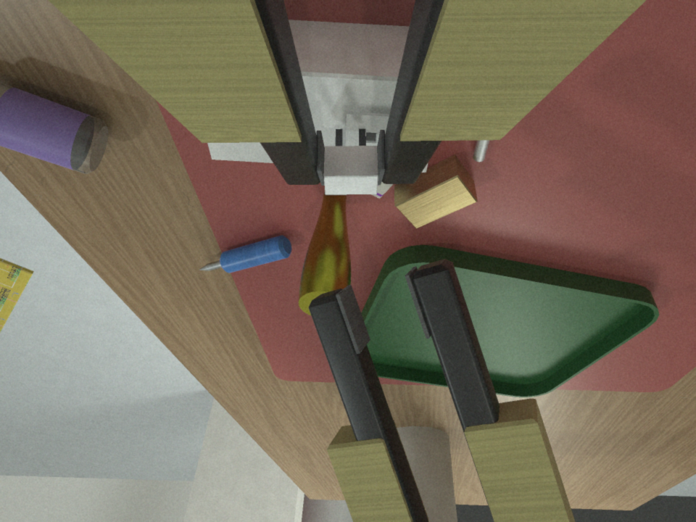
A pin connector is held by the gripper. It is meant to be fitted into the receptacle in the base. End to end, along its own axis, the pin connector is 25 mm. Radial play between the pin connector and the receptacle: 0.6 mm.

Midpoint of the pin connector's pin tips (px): [350, 131]
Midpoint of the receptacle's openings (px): [382, 138]
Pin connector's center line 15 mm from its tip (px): [350, 163]
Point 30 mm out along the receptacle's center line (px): [381, 196]
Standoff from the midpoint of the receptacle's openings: 2.2 mm
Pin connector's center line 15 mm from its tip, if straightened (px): [348, 159]
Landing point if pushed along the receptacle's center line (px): [351, 127]
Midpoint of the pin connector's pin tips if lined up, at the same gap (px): [382, 142]

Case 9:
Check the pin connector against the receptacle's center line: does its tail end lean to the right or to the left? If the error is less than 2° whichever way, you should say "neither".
Right

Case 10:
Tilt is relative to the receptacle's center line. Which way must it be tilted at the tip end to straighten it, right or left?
right

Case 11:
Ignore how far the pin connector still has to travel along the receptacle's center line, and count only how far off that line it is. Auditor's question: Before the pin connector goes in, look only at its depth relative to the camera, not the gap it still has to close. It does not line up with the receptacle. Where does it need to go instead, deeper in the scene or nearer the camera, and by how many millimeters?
Deeper in the scene, 3.9 mm

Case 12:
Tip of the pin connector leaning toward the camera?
Yes

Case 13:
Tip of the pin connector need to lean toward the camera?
No
